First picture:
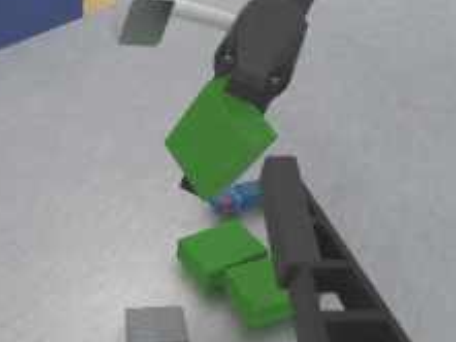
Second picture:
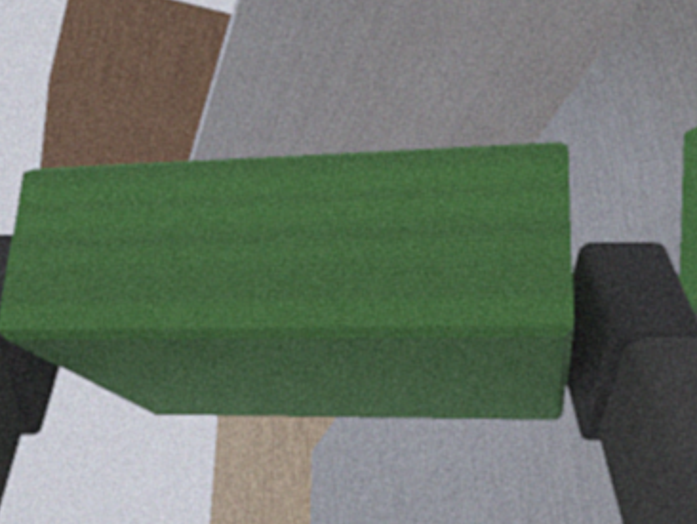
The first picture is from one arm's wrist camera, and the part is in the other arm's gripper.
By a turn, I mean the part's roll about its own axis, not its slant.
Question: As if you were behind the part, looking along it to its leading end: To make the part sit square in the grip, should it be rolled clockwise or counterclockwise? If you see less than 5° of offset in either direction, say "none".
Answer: Clockwise
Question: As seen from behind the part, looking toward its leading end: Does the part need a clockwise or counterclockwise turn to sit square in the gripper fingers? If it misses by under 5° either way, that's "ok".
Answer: Clockwise
